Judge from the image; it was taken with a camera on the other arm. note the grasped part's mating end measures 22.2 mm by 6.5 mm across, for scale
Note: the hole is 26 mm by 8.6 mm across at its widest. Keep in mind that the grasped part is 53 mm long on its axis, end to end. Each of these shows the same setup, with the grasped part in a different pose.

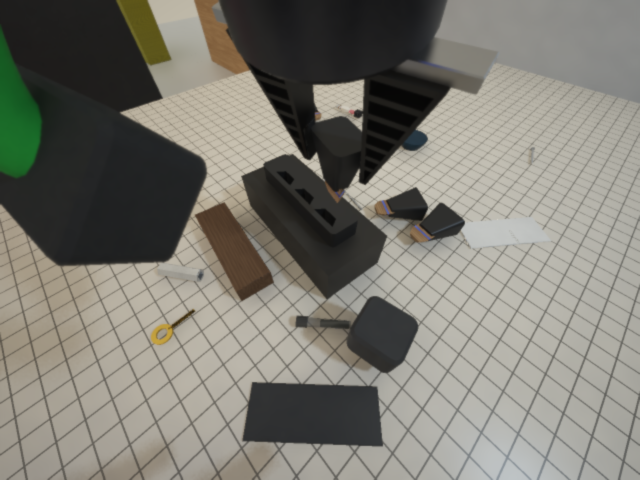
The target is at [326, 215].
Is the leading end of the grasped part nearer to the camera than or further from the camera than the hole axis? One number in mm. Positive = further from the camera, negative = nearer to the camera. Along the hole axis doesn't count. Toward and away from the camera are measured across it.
-1
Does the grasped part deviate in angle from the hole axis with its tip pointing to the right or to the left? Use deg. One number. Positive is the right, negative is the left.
-1
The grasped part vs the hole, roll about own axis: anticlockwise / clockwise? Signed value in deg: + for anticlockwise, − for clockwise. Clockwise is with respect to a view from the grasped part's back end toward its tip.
-9

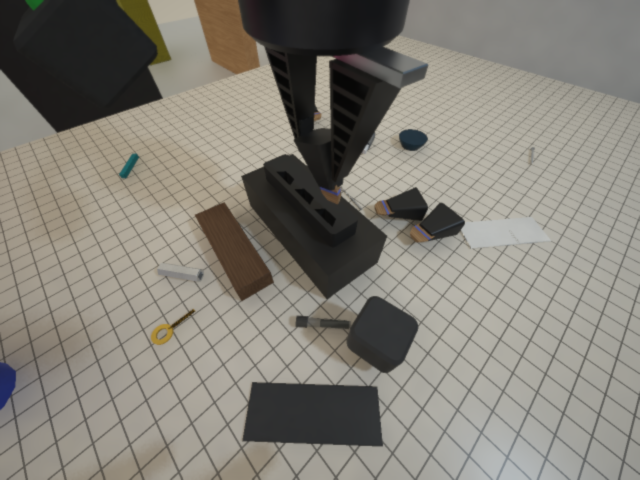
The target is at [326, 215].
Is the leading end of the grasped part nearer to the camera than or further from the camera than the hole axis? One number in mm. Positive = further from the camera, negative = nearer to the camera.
4
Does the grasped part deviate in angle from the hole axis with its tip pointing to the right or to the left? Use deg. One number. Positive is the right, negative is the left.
14
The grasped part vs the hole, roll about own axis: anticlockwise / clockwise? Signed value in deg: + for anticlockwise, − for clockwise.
2

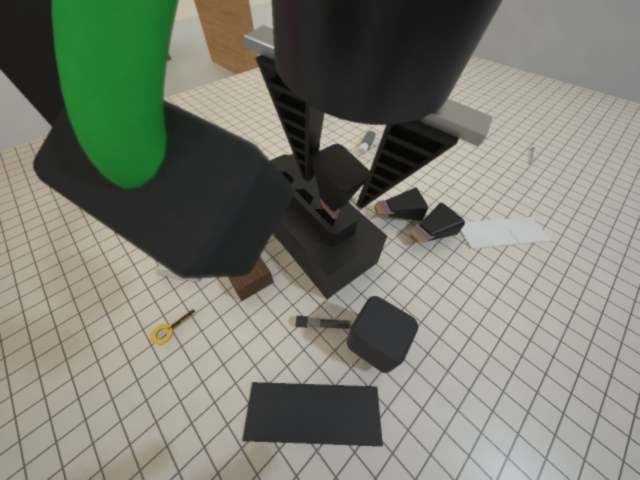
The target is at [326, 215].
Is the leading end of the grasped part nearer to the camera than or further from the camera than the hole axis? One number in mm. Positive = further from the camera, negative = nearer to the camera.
-1
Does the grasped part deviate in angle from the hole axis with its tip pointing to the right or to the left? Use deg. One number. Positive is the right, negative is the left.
-6
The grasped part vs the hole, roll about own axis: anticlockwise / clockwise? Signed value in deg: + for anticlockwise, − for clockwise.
1

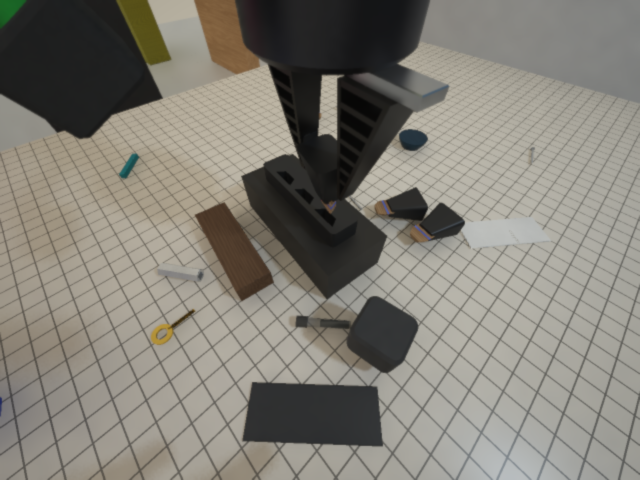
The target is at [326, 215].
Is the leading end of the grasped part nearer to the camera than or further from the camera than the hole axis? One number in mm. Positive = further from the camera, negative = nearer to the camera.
-1
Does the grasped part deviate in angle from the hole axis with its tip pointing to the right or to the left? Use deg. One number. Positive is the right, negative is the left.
5
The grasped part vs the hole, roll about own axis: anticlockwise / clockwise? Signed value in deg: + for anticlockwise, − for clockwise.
-10

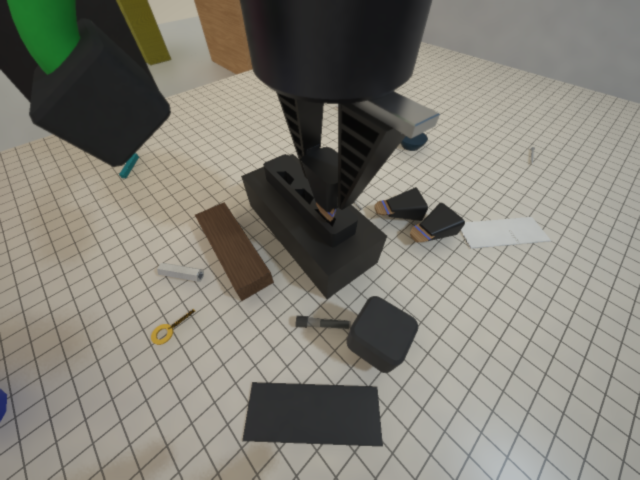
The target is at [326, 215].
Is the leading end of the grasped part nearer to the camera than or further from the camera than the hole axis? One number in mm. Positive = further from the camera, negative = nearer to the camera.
0
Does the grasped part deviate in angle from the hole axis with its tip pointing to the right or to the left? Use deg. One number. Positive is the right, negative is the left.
0
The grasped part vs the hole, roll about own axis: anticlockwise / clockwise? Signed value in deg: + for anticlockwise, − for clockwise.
0

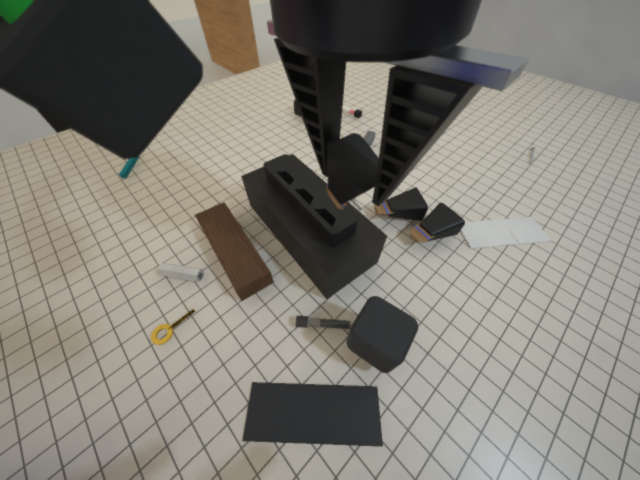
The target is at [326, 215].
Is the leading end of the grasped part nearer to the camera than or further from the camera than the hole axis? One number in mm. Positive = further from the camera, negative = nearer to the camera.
-1
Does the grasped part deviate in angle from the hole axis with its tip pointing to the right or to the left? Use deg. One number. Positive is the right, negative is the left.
-13
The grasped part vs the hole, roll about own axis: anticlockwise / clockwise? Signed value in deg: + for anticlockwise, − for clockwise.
1

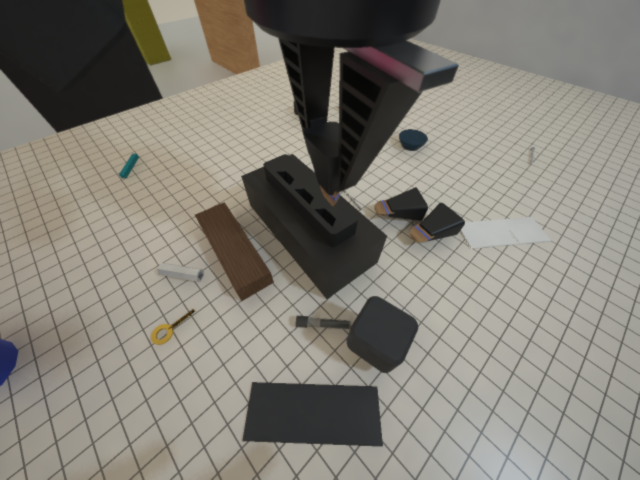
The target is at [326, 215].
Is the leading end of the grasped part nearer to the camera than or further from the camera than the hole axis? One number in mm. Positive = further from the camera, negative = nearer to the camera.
-3
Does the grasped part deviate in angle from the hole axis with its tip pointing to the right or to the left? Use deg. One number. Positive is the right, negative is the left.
1
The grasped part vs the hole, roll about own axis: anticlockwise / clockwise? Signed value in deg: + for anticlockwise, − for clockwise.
-7

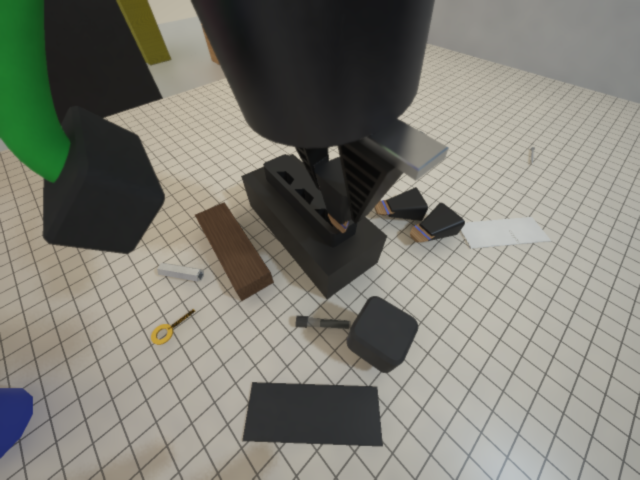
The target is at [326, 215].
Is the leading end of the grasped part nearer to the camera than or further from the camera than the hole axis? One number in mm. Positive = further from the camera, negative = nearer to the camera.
-12
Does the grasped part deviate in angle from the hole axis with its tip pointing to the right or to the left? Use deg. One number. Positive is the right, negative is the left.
0
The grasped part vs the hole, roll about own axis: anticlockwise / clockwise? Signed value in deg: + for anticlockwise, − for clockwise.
0
